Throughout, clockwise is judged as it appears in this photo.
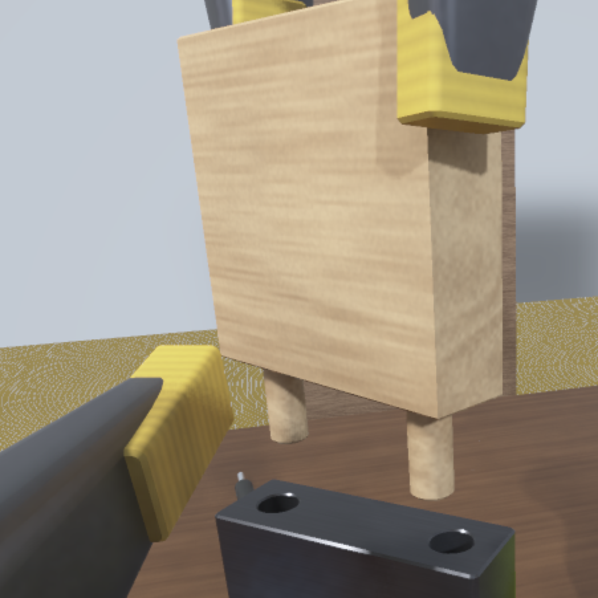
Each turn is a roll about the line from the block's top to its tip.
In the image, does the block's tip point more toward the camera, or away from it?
away
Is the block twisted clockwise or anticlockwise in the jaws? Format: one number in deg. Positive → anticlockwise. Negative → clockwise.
+15
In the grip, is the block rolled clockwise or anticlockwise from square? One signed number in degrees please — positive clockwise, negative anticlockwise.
-15
